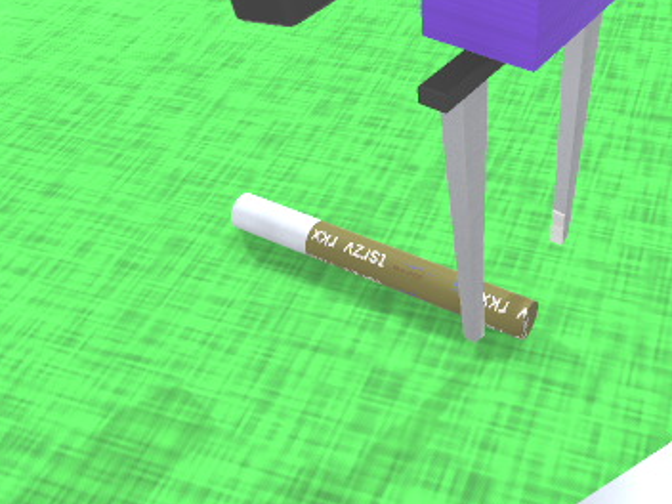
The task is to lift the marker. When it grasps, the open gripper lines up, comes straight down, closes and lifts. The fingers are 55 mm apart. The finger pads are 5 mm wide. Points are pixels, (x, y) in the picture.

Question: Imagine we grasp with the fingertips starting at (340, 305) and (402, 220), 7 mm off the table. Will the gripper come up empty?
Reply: No
